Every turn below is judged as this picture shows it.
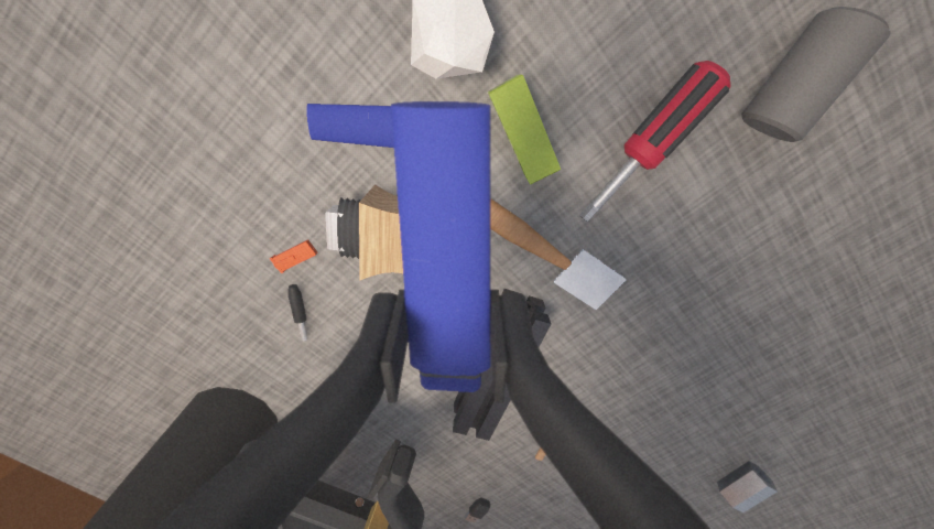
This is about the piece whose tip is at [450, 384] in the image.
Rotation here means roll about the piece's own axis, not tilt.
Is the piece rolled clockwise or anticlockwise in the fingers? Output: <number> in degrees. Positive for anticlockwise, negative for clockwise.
-3
